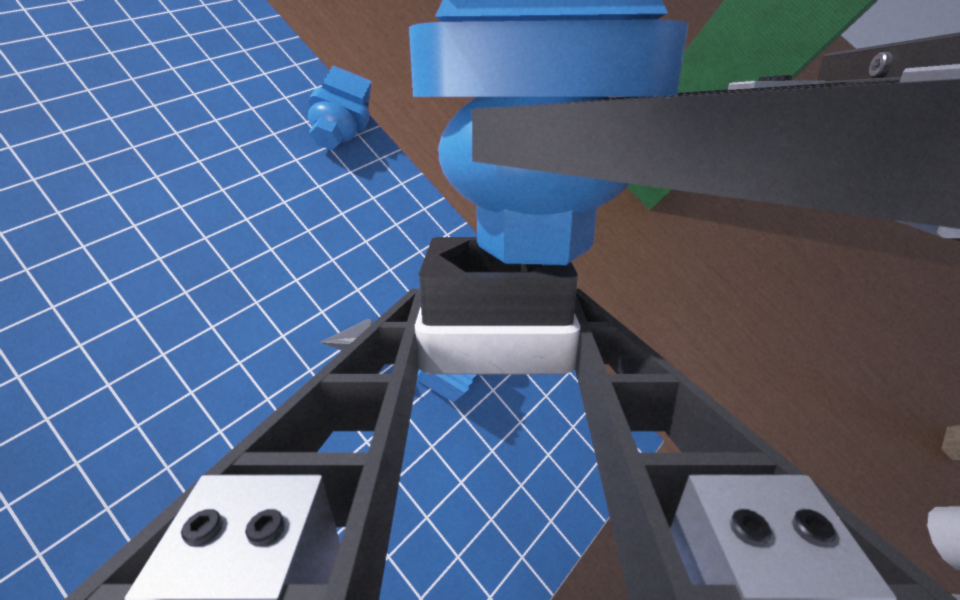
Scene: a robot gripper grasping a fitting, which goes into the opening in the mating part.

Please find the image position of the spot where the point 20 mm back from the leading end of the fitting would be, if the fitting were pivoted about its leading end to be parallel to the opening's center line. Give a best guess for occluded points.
(538, 162)

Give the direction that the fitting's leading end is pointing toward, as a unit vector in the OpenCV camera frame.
[0.00, 0.92, 0.40]

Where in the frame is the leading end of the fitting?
(534, 248)

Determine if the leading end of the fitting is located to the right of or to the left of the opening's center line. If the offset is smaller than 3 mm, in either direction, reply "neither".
Right

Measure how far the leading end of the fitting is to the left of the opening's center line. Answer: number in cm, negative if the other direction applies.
-0.91

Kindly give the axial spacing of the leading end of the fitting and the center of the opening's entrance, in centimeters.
0.18 cm

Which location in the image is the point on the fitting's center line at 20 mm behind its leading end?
(538, 162)

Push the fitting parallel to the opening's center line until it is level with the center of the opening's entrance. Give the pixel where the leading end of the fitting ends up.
(534, 255)

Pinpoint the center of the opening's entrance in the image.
(496, 254)

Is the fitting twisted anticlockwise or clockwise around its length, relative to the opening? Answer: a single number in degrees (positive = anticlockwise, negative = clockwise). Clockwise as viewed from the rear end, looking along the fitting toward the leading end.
-4

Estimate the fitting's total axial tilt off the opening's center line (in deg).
0°
